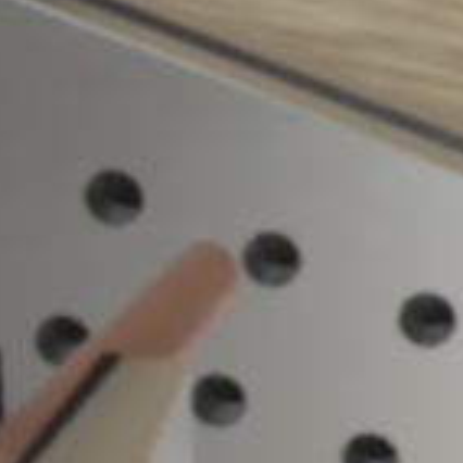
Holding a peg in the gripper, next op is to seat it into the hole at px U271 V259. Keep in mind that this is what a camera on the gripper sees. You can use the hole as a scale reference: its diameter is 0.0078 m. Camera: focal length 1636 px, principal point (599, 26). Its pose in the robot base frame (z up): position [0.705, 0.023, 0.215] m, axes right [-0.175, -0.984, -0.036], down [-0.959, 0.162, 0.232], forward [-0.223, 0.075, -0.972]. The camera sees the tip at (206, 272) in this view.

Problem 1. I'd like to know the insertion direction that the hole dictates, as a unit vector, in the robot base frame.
[0.00, 0.00, -1.00]
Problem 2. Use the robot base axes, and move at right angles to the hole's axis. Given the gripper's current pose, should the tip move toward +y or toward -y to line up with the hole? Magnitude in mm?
+y, 3.7 mm
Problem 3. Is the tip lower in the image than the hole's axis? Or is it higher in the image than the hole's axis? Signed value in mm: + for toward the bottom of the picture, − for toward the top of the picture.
-12.1
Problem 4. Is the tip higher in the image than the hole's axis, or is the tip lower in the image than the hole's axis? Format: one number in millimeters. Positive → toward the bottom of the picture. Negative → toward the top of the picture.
-12.1
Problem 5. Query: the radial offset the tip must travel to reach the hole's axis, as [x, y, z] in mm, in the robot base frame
[-11.6, 3.7, 0.0]
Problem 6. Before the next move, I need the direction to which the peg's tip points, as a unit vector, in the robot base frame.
[-0.13, 0.07, -0.99]
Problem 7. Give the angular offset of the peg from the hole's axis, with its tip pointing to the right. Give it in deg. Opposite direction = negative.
-3
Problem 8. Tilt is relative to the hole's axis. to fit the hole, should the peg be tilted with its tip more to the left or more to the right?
right
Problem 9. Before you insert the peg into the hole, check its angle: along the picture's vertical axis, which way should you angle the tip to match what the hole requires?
Up
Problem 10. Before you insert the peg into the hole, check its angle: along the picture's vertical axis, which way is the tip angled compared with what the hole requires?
Down
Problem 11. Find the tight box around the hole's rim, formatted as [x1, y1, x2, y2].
[241, 231, 301, 287]
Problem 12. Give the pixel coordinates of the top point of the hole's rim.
(269, 231)
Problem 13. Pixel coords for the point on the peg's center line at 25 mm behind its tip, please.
(144, 340)
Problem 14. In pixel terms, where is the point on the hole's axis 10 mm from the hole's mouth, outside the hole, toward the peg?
(252, 289)
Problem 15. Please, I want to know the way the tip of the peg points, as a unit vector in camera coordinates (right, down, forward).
[-0.01, -0.10, 1.00]
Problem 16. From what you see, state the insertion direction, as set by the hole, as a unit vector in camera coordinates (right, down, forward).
[0.04, -0.23, 0.97]
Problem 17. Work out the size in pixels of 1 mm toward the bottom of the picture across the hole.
7.3
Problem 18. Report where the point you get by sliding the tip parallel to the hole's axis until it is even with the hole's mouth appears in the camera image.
(279, 170)
